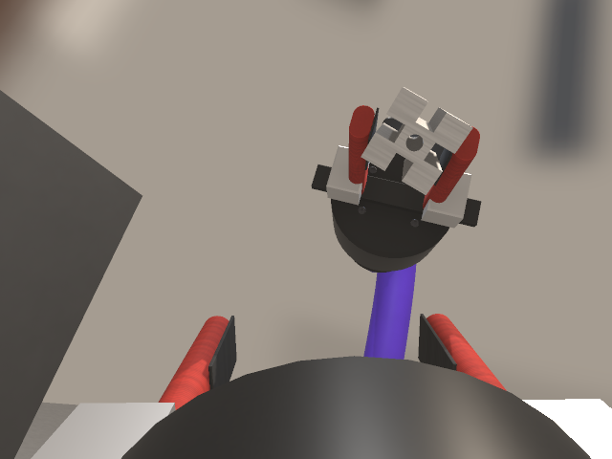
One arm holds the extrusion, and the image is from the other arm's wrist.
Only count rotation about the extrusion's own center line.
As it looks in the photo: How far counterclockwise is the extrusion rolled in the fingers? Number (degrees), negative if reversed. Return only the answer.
-18
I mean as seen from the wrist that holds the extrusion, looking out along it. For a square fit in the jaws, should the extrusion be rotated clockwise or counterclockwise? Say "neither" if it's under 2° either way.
clockwise
